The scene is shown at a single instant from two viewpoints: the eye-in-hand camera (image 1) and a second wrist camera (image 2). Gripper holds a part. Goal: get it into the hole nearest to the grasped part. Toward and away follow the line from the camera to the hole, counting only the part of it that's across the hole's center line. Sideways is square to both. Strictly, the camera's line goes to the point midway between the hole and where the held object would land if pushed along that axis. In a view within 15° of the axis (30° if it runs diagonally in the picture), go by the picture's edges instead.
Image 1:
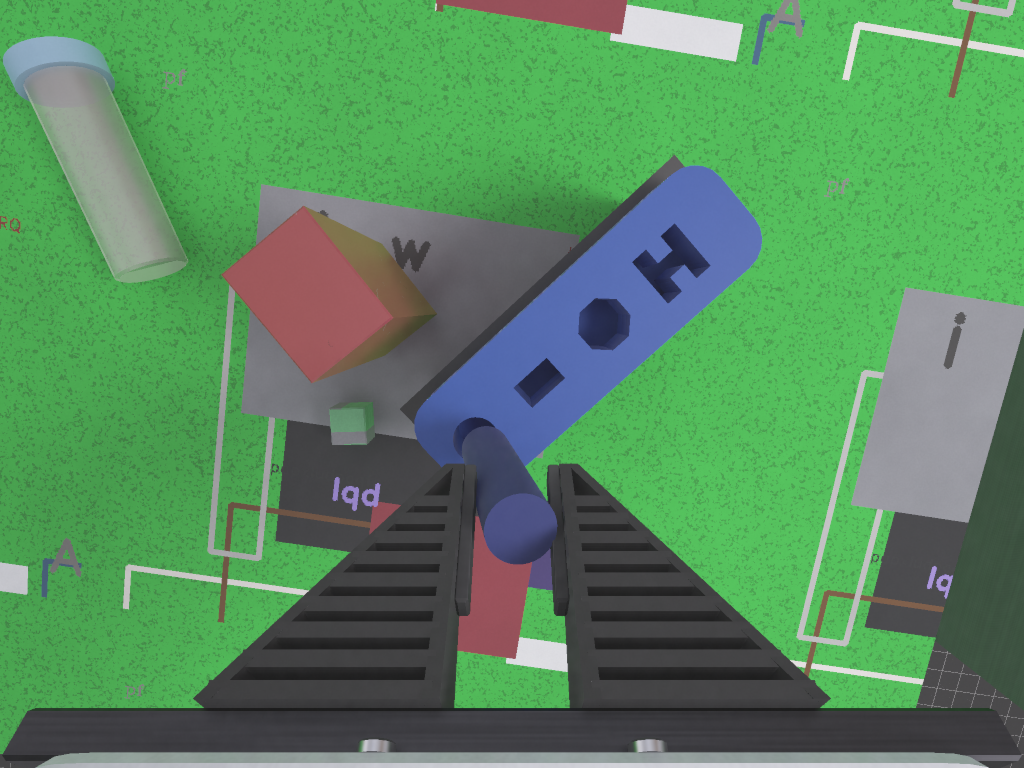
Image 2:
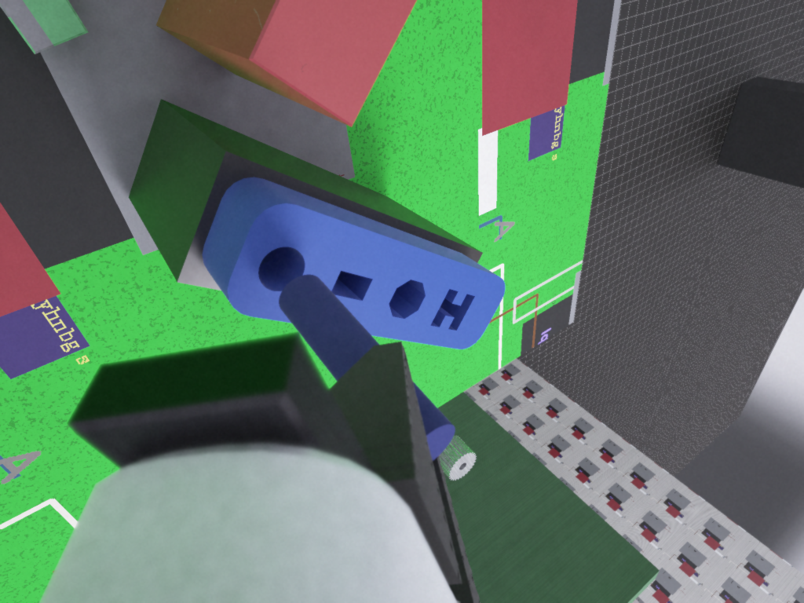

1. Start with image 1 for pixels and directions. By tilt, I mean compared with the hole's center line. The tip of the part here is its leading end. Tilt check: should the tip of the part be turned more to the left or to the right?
right
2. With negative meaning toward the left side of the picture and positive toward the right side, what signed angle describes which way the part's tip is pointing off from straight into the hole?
-9°
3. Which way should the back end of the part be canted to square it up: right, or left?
It should be canted left.
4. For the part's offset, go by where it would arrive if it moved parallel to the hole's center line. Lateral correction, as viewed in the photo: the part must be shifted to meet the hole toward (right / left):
Left
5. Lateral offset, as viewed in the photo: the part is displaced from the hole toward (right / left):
Right
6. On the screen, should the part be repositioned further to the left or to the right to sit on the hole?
It should be repositioned further to the left.
